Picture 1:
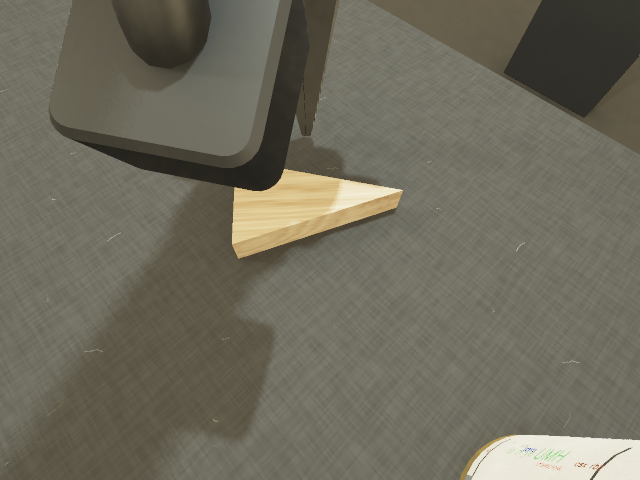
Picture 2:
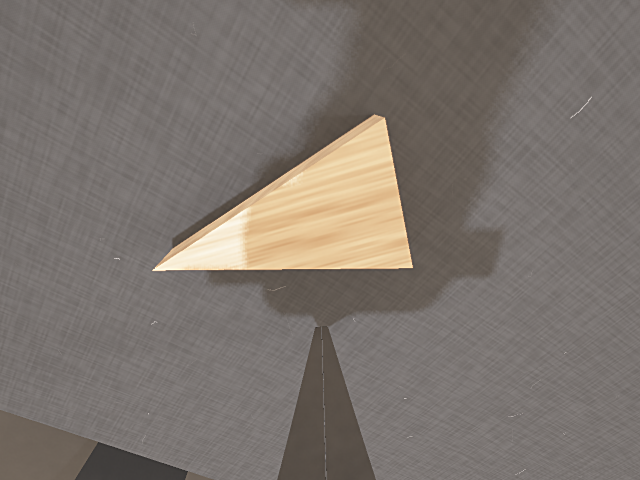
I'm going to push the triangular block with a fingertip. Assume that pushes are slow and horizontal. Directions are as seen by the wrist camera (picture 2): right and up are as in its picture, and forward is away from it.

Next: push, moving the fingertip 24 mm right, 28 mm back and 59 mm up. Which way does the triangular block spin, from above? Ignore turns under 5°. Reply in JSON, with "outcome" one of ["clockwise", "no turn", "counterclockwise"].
{"outcome": "counterclockwise"}
